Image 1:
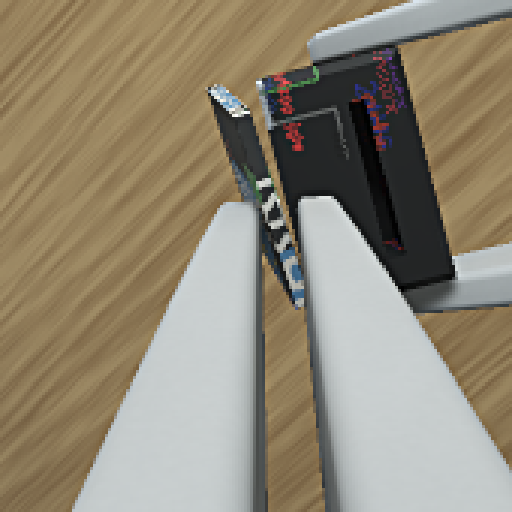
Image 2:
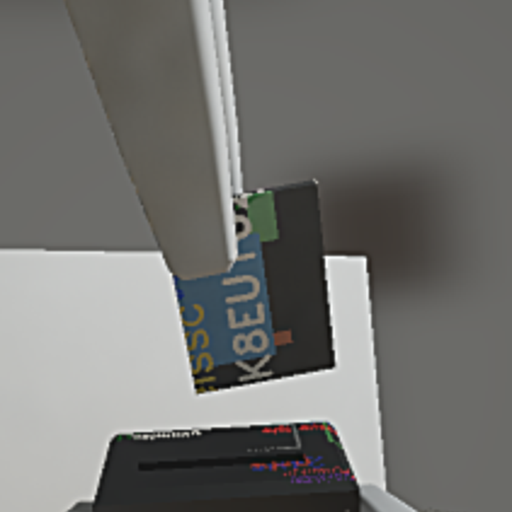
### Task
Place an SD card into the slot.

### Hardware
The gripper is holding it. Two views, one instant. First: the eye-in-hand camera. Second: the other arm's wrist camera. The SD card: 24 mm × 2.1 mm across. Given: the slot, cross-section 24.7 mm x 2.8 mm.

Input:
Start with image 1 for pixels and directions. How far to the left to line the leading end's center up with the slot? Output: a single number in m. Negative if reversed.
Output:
-0.021
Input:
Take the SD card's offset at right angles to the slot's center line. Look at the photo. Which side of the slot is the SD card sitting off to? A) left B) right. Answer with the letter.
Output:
A
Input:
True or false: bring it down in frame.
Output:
True
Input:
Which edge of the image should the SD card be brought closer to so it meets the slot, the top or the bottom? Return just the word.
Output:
bottom
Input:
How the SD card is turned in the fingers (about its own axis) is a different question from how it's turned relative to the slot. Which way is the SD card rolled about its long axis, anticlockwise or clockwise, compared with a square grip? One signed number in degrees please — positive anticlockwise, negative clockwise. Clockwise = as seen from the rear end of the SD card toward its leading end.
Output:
14
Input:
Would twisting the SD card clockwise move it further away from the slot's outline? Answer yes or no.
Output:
No
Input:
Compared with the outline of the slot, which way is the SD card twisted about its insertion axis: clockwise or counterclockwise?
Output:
It's twisted counterclockwise.
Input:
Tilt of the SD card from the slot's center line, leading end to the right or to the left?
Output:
Left
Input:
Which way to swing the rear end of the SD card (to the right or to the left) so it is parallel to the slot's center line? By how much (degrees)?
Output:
Left, 9 degrees
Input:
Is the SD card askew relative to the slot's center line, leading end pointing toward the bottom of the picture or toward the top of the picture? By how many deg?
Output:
Up, 4 degrees
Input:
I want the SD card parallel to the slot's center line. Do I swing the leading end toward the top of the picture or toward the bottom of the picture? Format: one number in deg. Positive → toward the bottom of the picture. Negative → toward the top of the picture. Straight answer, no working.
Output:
4
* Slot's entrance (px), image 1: (376, 179)
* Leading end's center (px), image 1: (237, 162)
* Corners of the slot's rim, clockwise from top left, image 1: (348, 103), (365, 99), (405, 255), (388, 259)
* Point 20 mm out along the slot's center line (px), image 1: (393, 198)
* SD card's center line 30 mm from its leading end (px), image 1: (270, 207)
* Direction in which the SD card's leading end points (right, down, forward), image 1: [-0.16, -0.04, 0.99]
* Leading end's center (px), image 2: (265, 379)
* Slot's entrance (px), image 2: (221, 462)
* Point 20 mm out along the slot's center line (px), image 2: (212, 332)
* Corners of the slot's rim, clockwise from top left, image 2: (138, 463), (303, 452), (305, 461), (136, 471)
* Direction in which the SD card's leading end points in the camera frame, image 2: [0.16, 0.88, 0.44]
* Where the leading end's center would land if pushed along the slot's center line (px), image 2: (266, 408)
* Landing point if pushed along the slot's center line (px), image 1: (238, 158)
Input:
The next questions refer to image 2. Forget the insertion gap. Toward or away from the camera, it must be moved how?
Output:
Toward the camera
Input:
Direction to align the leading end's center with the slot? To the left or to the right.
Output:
Left
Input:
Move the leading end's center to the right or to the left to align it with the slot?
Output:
Left
